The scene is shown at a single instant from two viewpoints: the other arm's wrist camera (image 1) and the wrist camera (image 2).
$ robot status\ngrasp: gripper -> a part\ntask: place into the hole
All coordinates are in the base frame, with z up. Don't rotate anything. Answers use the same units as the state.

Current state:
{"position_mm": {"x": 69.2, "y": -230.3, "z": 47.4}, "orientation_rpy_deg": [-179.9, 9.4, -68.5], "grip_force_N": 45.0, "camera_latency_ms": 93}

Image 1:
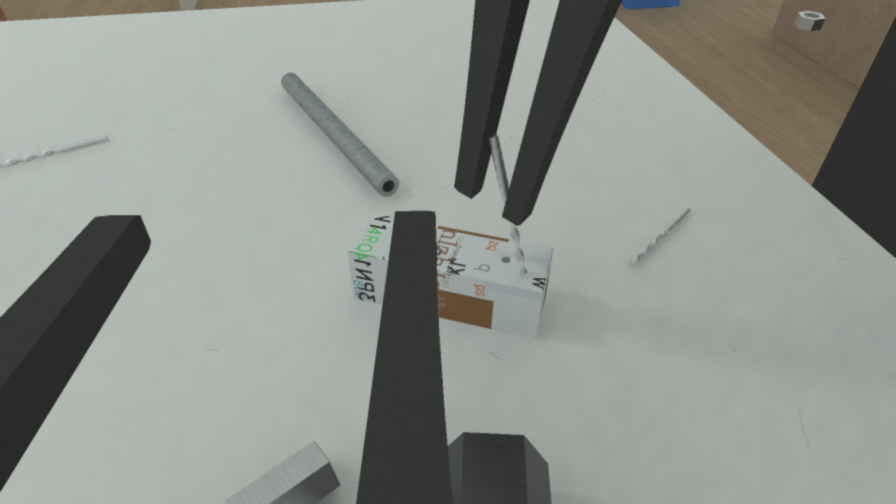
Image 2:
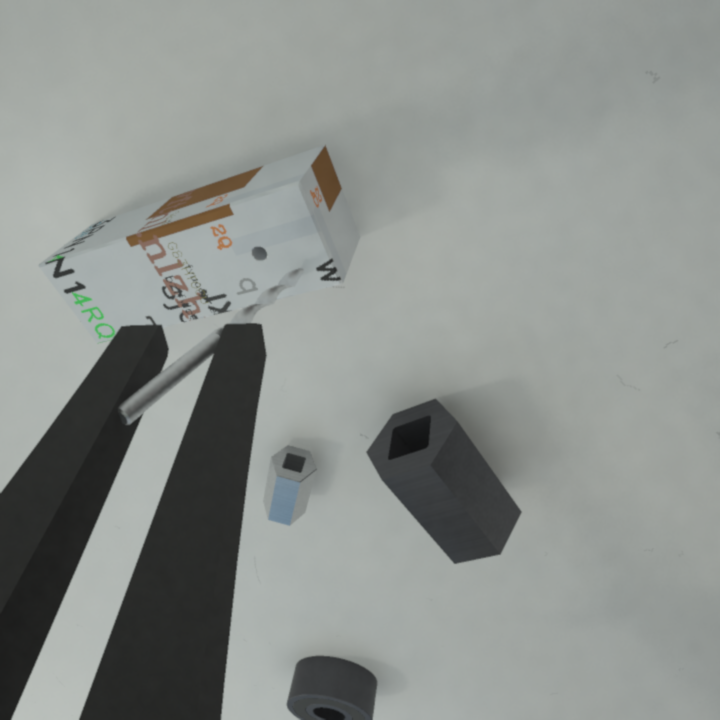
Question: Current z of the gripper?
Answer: 47.4
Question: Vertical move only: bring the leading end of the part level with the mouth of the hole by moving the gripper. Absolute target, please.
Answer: {"x": 69.2, "y": -230.3, "z": 46.6}
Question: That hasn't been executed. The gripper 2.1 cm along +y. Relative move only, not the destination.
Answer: {"x": 0.0, "y": 21.0, "z": 0.0}
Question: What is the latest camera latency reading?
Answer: 93 ms
